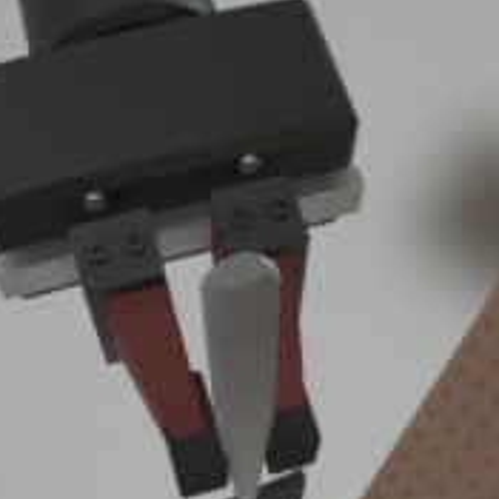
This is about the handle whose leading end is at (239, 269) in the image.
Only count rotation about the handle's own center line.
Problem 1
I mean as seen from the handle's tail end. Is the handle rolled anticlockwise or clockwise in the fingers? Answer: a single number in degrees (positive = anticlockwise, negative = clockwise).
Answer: -7

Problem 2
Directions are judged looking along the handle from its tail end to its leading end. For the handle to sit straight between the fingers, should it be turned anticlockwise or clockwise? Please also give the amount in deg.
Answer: 7° anticlockwise

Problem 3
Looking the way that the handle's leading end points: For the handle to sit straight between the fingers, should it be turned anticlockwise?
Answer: Yes

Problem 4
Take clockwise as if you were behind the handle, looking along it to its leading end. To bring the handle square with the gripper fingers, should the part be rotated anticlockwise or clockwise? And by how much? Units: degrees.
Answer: 7° anticlockwise
